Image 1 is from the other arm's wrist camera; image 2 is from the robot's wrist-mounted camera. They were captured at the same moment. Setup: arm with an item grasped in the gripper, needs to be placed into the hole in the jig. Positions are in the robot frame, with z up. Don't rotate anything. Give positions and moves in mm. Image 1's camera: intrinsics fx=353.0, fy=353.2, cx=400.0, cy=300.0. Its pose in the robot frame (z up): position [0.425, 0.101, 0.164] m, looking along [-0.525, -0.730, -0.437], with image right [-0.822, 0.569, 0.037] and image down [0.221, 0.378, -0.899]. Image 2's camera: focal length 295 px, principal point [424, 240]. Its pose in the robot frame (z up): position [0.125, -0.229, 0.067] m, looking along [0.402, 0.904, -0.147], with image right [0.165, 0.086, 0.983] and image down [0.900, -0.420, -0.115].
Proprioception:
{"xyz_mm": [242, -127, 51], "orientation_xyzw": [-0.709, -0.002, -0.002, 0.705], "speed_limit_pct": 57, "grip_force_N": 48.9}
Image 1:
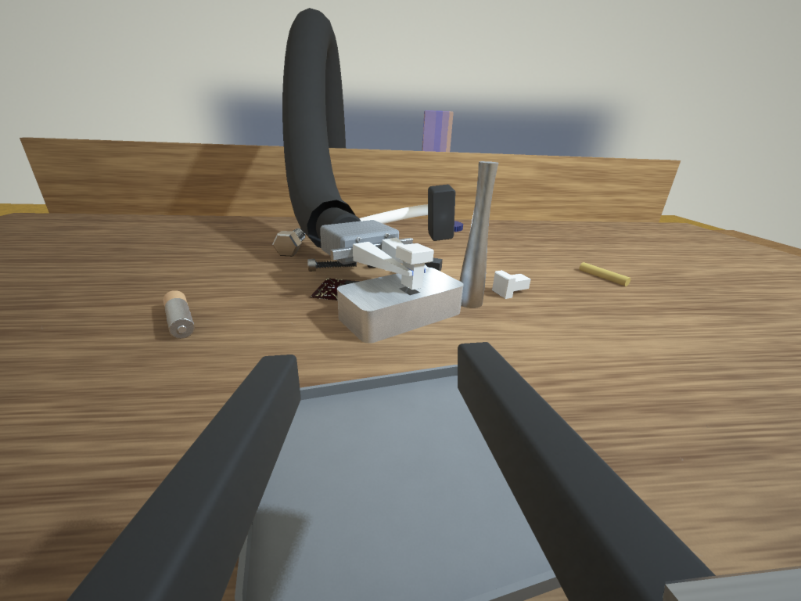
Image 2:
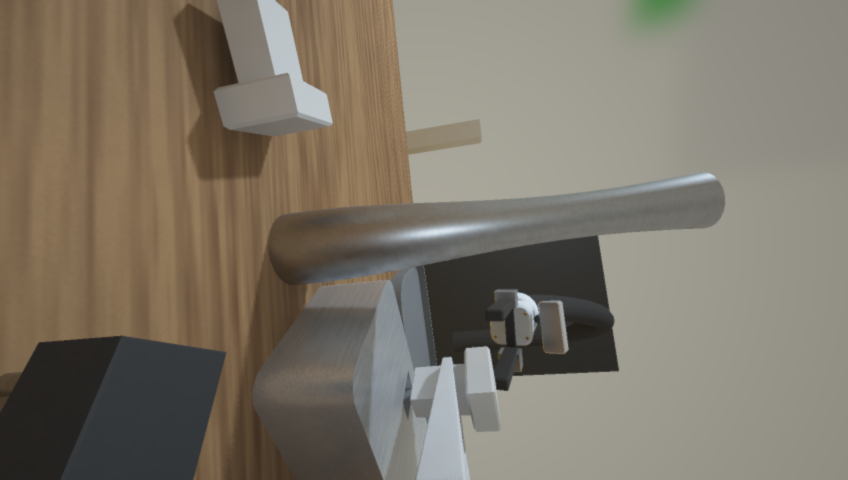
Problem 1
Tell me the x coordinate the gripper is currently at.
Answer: 242
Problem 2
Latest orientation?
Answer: [-0.709, -0.002, -0.002, 0.705]
